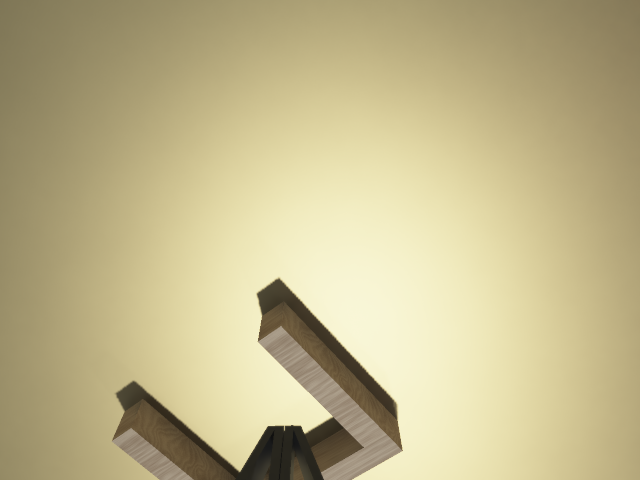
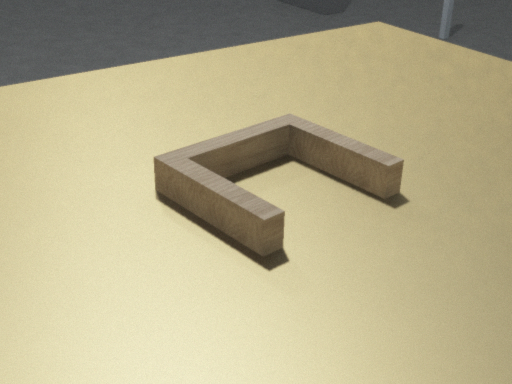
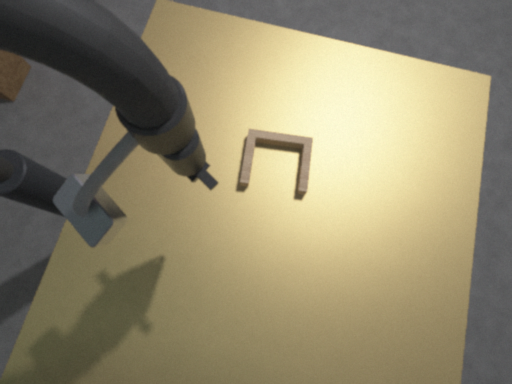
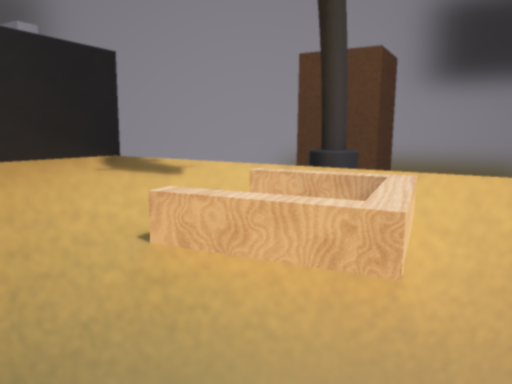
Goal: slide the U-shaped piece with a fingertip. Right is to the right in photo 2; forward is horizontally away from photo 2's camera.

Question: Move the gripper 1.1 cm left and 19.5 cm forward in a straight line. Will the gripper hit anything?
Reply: No.
